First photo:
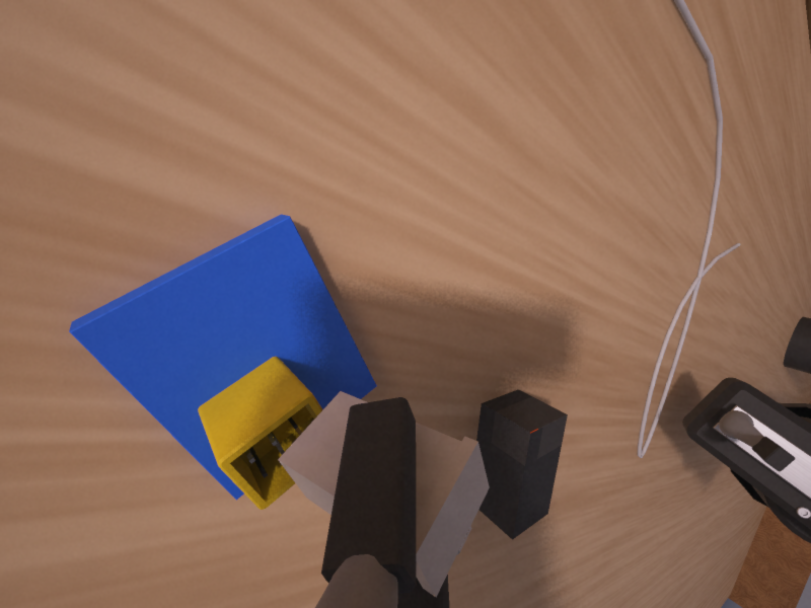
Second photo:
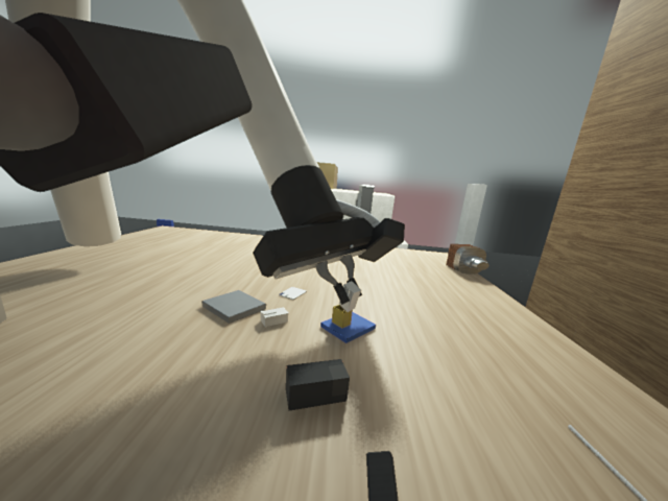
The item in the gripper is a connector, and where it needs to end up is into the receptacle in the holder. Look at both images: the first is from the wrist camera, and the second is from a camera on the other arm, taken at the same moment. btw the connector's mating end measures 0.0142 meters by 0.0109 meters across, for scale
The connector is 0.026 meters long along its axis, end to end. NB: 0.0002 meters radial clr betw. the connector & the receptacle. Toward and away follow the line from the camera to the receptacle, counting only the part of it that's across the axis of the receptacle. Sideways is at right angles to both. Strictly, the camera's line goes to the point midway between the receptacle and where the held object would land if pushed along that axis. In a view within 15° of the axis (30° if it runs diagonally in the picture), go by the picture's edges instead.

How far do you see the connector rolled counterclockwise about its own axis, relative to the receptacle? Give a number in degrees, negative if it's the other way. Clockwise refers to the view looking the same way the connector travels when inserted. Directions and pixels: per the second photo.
-1
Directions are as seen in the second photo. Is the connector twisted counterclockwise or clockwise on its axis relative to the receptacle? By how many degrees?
Clockwise, 1°
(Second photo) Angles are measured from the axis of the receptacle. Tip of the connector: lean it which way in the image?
Right
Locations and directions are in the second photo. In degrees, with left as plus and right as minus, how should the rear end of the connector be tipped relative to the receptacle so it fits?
+9°
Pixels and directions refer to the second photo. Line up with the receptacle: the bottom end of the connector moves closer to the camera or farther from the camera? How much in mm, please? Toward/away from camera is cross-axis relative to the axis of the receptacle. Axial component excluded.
Farther, 3.5 mm
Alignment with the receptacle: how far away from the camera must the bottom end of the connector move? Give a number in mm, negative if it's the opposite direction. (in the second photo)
3.5
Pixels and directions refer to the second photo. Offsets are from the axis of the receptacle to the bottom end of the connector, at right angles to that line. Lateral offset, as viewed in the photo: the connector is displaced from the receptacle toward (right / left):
Right
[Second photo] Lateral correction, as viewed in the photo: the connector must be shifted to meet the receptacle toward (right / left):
Left
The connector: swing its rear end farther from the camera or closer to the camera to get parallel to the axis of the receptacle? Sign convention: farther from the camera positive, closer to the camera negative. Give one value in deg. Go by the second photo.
14
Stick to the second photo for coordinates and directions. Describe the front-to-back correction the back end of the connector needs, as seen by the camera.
Leaning away from the camera
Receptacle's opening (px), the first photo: [287, 452]
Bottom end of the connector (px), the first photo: [322, 442]
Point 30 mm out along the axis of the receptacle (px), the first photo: [383, 602]
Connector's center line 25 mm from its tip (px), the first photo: [451, 513]
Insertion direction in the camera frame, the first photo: [-0.59, -0.25, 0.77]
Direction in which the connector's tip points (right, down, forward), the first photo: [-0.80, -0.15, 0.59]
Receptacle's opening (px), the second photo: [342, 307]
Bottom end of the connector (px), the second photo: [346, 306]
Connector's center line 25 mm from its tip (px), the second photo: [352, 287]
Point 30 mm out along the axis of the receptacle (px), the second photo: [345, 281]
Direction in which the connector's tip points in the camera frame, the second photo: [-0.22, 0.83, 0.51]
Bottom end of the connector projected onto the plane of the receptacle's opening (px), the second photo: [346, 309]
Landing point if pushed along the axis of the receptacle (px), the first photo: [313, 431]
